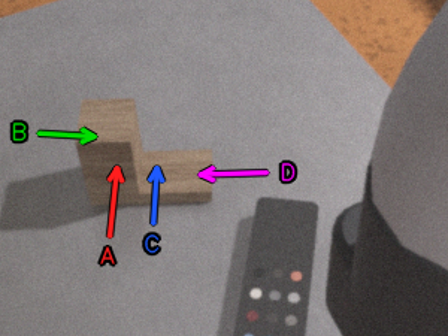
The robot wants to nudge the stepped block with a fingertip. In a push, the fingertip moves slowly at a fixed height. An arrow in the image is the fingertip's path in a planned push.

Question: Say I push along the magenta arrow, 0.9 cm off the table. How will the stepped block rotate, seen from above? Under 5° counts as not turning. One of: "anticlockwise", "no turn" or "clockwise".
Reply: no turn

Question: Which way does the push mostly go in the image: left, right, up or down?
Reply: left

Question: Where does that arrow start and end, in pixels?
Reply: From (266, 172) to (201, 174)
